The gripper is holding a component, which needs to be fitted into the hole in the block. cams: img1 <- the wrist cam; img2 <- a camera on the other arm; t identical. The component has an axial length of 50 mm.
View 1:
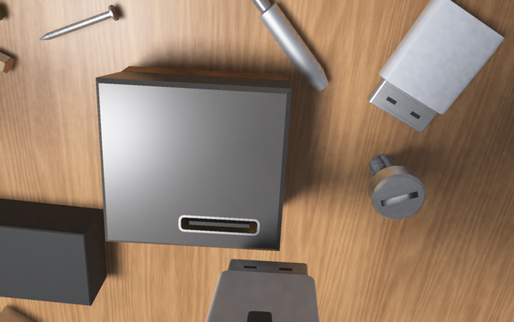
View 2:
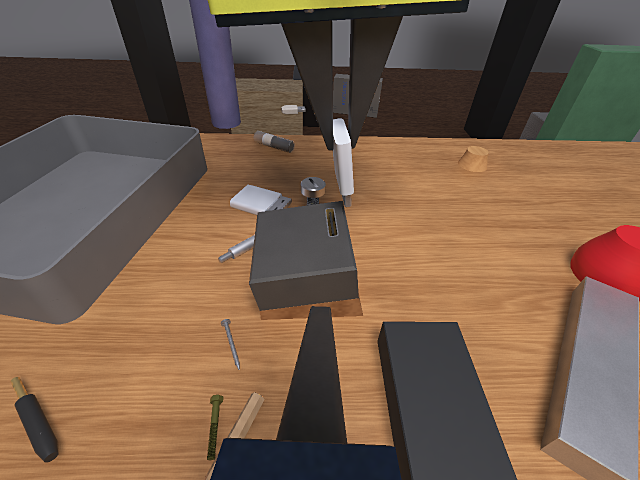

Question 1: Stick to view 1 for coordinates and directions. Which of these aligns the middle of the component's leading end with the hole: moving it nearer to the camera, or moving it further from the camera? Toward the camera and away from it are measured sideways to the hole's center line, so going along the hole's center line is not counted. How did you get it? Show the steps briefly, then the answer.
View 1: tip at (268, 266), hole at (219, 225)
View 2: tip at (345, 194), hole at (331, 221)
Let g be the gap along the axis, d the offset away from view 1's camera, and s the offset to the right in view 1
s ≈ 21.3 mm
In view 1 it looks 10.7 mm out along the axis: 0.45 g + 0.88 d - 0.13 s = 10.7
In view 2 it looks 18.8 mm out along the axis: 0.78 g - 0.03 d + 0.63 s = 18.8
Solving: g = 7.3 mm, d = 11.6 mm
Answer: Nearer
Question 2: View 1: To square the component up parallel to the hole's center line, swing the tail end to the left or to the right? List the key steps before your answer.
Tip at (268, 266)
20 mm back along its center line: (265, 296)
If it were straight, that would be at (268, 297)
The difference has a component of 2.9 px to the left
At about 2.9 px/mm, that's 2.9 / 2.9 = 1.0 mm
Its tail end leans asin(1.0 / 20) = 3° that way, so its tip points to the right
Answer: Right
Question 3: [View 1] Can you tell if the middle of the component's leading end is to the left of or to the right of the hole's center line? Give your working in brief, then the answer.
Tip at (268, 266), hole at (219, 225)
Gap along the axis ≈ 7.4 mm
Pushed straight in, it lands at (268, 256)
Its miss has a component of 52.6 px to the right
Scale that way ≈ 2.47 px/mm
Offset = 52.6 / 2.47 = 21.3 mm
Answer: Right
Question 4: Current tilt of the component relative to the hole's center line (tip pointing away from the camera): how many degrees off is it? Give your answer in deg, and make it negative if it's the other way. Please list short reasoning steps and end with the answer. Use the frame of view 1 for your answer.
If it were straight, the component would be seen about 31° from end-on
It's seen about 31° from end-on
Its tail end leans 31 - 31 = 0°
Answer: 0
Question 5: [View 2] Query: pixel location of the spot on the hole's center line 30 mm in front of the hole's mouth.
(327, 185)
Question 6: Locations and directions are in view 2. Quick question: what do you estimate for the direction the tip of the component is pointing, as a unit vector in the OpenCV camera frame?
[0.12, 0.70, 0.70]
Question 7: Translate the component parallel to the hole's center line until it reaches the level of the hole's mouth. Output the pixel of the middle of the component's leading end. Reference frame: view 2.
(345, 202)
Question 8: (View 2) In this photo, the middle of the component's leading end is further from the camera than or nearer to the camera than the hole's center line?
Further
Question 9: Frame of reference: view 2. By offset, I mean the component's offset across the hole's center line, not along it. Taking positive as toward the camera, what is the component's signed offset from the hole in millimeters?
-21.1 mm
